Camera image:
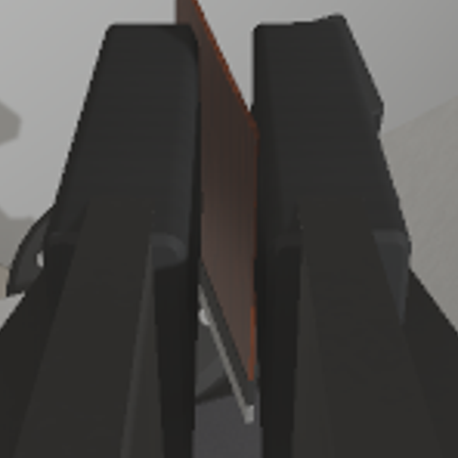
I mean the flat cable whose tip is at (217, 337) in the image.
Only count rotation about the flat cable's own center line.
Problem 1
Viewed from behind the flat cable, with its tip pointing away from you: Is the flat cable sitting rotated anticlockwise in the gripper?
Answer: yes
